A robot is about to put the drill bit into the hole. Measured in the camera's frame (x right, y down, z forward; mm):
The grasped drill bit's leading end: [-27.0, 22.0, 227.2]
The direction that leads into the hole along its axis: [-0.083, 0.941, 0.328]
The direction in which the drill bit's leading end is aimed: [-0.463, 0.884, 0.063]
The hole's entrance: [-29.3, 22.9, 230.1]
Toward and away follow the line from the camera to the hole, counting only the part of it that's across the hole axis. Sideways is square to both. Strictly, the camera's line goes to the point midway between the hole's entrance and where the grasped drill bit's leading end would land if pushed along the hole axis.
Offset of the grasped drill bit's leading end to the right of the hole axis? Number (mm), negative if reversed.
1.9
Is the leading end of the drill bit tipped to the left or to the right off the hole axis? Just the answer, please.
Left
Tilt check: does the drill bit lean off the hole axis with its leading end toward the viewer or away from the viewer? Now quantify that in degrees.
Toward, 12.3°
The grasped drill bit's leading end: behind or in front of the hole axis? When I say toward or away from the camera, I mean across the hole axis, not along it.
In front
